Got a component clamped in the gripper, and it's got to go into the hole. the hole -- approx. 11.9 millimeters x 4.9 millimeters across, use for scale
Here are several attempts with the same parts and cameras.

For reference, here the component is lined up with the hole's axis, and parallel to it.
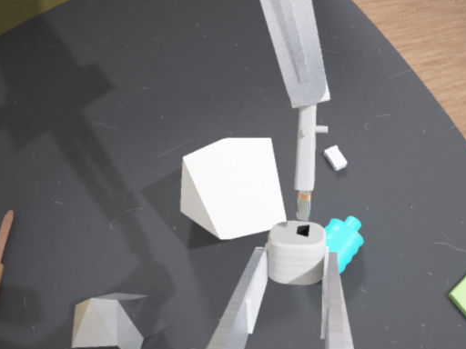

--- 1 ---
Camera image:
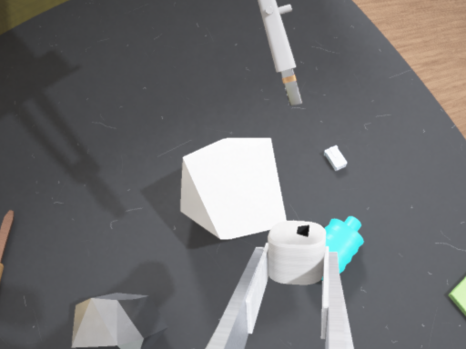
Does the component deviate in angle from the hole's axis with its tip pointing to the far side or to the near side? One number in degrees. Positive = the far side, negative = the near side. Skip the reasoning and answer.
3
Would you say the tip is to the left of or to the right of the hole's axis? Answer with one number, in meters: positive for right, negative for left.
-0.0044
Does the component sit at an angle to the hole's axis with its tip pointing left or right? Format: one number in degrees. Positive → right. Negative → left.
18
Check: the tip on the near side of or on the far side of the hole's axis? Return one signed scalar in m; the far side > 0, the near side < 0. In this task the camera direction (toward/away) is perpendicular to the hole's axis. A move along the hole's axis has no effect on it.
0.0002
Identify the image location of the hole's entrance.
x=303, y=230
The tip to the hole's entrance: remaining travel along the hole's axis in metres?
0.0489 m

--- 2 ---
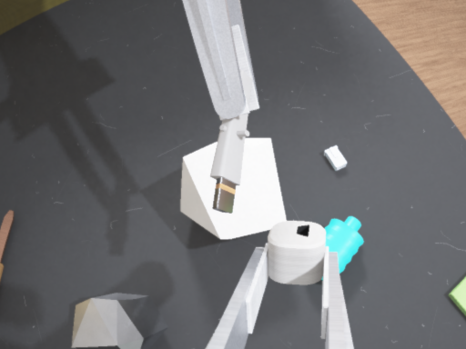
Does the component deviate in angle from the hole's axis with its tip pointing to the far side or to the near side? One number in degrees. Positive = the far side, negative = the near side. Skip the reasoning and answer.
-30
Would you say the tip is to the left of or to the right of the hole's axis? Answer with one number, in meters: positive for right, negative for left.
-0.0329
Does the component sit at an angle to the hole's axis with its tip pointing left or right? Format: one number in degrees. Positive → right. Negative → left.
-7
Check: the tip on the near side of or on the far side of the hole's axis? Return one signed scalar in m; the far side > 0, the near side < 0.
0.0107
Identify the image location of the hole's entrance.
x=303, y=230
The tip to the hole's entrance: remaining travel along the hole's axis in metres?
0.0041 m

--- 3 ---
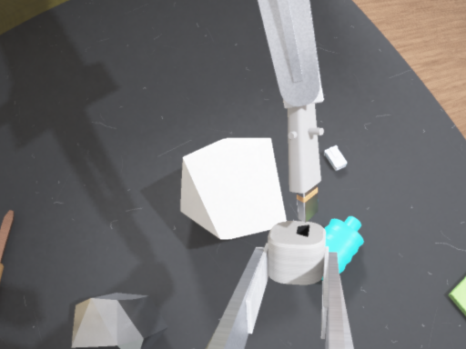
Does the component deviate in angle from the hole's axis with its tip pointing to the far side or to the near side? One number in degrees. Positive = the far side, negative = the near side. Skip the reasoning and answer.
3
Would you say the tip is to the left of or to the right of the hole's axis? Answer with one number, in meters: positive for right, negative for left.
0.0014
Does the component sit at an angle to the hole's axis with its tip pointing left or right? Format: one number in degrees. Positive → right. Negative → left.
5
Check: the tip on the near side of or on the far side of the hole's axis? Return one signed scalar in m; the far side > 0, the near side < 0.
0.0009
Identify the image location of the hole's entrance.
x=303, y=230
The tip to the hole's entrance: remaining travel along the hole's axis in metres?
0.0058 m

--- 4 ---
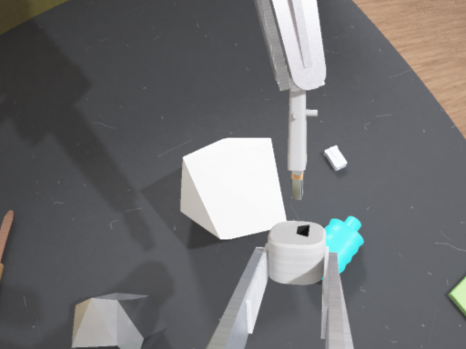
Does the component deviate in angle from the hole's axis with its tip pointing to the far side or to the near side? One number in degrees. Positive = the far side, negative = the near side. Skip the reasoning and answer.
1
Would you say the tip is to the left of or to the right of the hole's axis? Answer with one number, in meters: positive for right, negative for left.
-0.0028
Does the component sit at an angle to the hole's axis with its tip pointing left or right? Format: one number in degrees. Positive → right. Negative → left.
2
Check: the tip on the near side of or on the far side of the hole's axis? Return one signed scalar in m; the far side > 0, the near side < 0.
0.0100
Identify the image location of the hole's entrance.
x=303, y=230
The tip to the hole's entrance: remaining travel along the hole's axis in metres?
0.0110 m
